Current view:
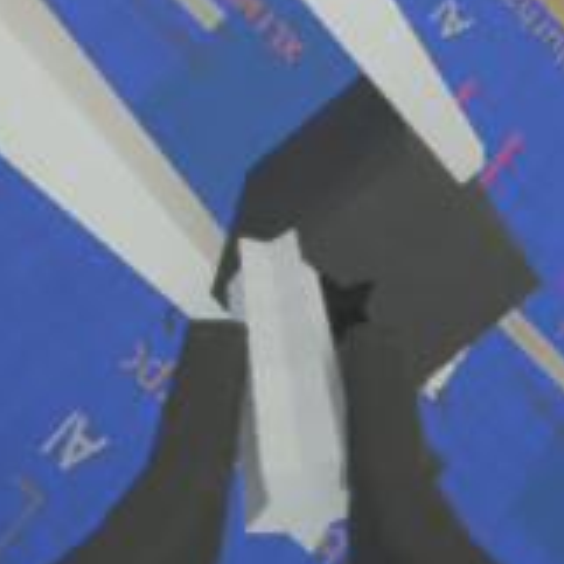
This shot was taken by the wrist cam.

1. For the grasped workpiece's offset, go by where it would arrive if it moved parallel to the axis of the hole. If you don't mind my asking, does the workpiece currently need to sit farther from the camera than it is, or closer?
farther

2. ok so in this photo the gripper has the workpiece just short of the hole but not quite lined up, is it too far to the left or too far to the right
too far to the left

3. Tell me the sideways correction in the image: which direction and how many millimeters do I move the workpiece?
Right, 6.2 mm

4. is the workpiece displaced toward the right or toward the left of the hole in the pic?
toward the left

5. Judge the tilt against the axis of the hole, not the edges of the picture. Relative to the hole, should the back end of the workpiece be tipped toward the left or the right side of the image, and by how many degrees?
Toward the left side, 8 degrees

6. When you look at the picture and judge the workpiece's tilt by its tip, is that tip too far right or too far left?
The tip is too far left.

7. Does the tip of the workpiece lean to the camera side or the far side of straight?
It leans to the camera side, by 11°.

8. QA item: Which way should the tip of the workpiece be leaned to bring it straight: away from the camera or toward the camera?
The tip should be leaned 11° away from the camera.

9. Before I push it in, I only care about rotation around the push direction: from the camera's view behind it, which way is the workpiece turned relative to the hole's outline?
Counterclockwise

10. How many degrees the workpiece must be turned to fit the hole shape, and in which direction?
19° clockwise

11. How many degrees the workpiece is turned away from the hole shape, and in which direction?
19° counterclockwise
